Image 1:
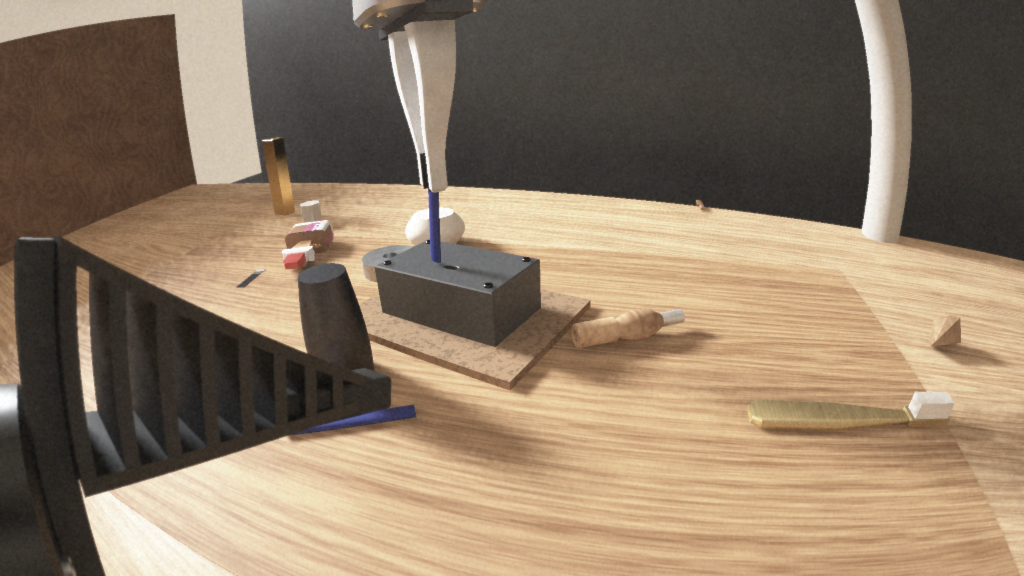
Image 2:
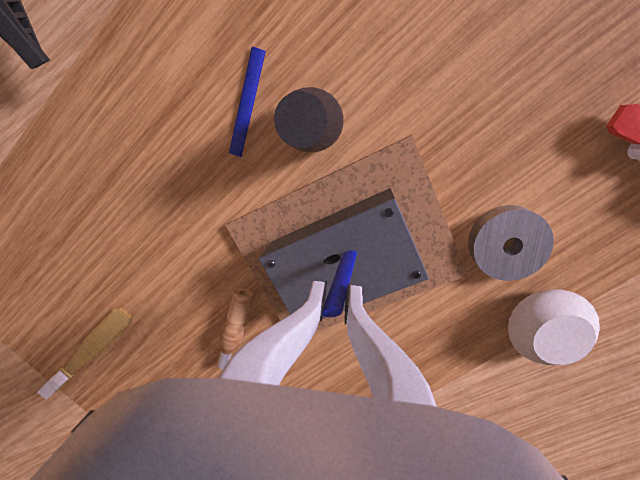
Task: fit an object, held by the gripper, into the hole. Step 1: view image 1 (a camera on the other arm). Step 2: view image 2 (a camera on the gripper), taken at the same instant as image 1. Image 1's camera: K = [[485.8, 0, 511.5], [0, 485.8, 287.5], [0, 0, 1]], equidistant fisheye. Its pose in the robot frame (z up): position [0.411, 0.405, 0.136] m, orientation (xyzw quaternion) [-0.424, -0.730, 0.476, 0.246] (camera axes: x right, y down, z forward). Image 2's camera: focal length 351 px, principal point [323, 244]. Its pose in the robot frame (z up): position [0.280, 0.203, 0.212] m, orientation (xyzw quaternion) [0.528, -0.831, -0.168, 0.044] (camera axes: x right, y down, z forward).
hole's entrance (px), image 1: [451, 267]
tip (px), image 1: [436, 260]
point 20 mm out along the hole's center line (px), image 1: [448, 232]
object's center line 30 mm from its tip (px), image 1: [434, 209]
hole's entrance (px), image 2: [332, 259]
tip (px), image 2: [349, 253]
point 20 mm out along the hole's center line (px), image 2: [328, 274]
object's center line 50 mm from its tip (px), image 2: [335, 300]
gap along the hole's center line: 0.23 cm
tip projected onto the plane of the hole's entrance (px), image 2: [349, 252]
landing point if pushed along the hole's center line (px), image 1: [436, 264]
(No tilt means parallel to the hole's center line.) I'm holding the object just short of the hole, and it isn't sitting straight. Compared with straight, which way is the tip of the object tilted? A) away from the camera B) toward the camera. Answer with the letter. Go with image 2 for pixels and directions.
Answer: B
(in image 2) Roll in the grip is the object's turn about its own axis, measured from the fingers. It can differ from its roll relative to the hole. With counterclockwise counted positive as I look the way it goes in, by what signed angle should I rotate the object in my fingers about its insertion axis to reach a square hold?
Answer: -18°
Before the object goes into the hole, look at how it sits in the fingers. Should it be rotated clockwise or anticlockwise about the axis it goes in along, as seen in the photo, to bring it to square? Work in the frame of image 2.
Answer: It should be rotated clockwise.
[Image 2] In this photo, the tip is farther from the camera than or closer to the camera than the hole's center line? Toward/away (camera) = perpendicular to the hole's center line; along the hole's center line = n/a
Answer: closer
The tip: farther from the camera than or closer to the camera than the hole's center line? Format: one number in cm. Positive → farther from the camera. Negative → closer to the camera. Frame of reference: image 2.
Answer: -0.60
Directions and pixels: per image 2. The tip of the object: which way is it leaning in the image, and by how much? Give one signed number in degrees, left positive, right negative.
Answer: -4°
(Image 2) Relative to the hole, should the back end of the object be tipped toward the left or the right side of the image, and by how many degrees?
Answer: Toward the right side, 4 degrees
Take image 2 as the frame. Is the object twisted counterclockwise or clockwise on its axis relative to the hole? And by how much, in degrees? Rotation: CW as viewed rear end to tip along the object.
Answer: clockwise, 13°
